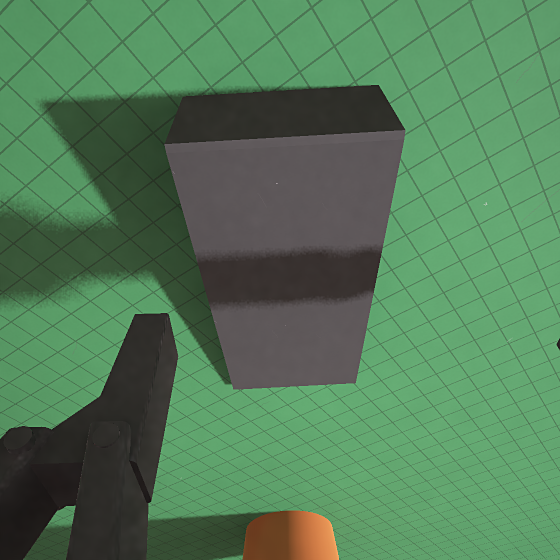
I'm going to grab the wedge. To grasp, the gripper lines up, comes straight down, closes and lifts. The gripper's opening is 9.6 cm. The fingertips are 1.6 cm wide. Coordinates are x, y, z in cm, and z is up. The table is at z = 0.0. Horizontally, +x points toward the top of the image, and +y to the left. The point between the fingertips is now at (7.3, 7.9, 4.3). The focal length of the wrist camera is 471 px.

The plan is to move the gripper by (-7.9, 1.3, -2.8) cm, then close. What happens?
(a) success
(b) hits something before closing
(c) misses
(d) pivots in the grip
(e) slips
c

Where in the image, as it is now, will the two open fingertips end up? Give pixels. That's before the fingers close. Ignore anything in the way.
(179, 423) and (421, 415)

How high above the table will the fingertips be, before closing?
1.5 cm
